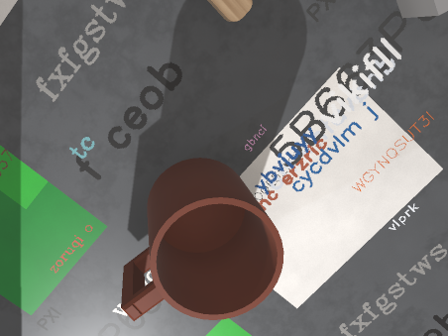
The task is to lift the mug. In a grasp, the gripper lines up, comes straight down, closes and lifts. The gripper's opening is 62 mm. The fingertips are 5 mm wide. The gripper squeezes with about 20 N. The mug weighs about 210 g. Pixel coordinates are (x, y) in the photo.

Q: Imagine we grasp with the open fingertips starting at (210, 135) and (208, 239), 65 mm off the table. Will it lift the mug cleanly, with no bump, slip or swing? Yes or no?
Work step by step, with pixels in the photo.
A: Way in: clear.
The fingers overlap it by 29 mm from their tips.
Width at the pads: 2 mm
Once gripped, the pads press on it head-on.
Weight: about 210 g
Center of mass: (197, 233), 39 mm horizontally from the middle of where it's gripped
The pads can hold that.
Answer: Yes
